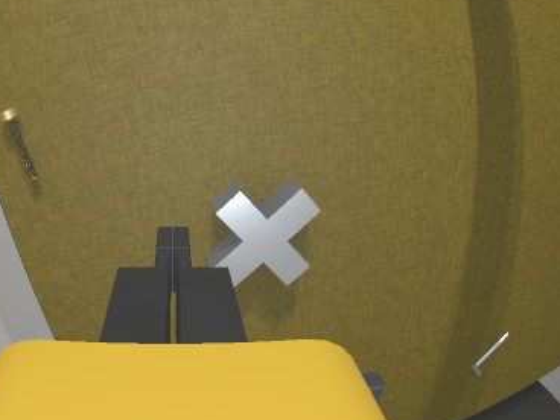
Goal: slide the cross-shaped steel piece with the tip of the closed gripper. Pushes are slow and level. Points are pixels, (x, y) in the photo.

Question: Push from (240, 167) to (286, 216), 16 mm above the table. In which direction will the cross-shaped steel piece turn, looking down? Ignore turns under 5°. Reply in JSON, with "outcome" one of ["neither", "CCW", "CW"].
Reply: {"outcome": "CW"}
